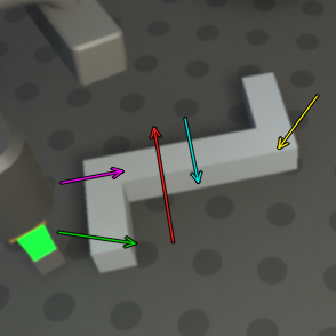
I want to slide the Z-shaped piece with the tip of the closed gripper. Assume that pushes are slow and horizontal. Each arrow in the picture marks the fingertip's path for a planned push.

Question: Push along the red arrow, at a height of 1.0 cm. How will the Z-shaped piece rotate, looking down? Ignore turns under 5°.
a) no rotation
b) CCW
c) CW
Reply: c
